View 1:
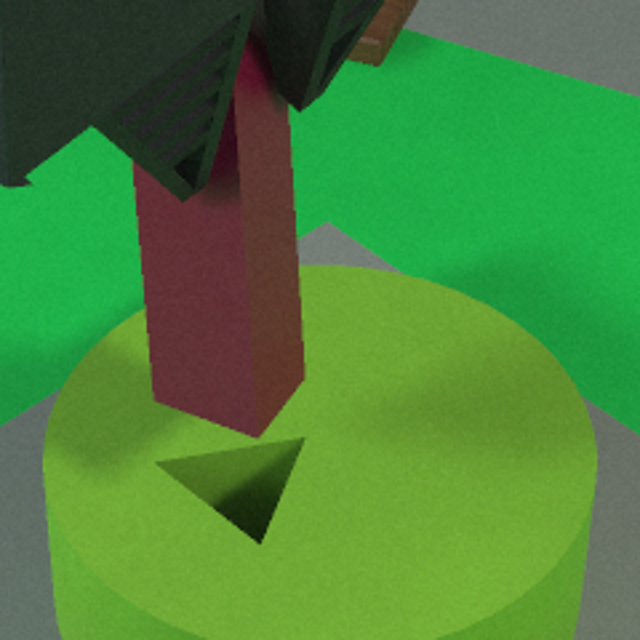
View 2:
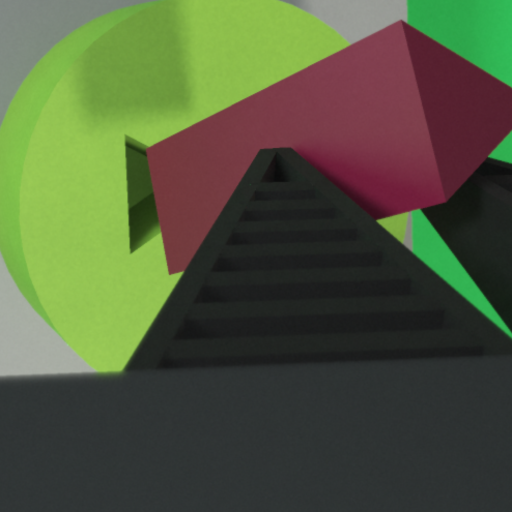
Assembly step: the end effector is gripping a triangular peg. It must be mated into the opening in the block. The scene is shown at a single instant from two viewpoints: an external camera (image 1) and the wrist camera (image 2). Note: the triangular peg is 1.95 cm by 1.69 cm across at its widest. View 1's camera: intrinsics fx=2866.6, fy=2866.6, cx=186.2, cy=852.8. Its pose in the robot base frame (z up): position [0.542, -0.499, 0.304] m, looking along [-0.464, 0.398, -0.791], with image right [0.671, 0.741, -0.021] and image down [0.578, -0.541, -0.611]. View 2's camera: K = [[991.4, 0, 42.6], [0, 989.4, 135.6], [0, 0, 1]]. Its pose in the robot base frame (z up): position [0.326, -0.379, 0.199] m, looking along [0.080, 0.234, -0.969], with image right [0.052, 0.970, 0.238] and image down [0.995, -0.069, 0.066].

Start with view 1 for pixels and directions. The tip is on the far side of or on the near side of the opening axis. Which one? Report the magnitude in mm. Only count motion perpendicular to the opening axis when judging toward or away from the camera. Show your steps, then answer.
View 1: tip at (239, 405), opening at (240, 480)
View 2: tip at (188, 208), opening at (160, 191)
Let g be the gap along the axis, d the offset away from view 1's camera, and s the offset to the right in view 1
s ≈ 0.0 mm
In view 1 it looks 9.2 mm out along the axis: 0.71 g + 0.71 d = 9.2
In view 2 it looks 1.0 mm across the axis (down is positive): -0.94 d + 0.34 s = 1.0
Solving: g = 14.0 mm, d = -1.1 mm
Answer: near side, 1.1 mm
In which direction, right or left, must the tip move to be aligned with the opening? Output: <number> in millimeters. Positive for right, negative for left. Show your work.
Tip at (239, 405), opening at (240, 480)
Gap along the axis ≈ 14.1 mm
Pushed straight in, it lands at (239, 486)
Its miss has a component of 0.3 px left
Scale that way ≈ 7.84 px/mm
Offset = 0.3 / 7.84 = 0.0 mm
Answer: 0.0
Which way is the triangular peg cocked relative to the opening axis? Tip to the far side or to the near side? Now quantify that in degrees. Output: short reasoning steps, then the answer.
If it were straight, the triangular peg would be seen about 47° from end-on
It's seen about 68° from end-on
Its tail end leans 68 - 47 = 21° to the far side, so its tip points to the near side
Answer: near side, 21 degrees
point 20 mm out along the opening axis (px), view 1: (238, 364)
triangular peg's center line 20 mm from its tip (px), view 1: (227, 250)
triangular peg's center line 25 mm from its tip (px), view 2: (289, 170)
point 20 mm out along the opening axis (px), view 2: (208, 207)
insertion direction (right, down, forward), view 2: [-0.24, -0.07, 0.97]
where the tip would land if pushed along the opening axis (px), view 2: (156, 196)
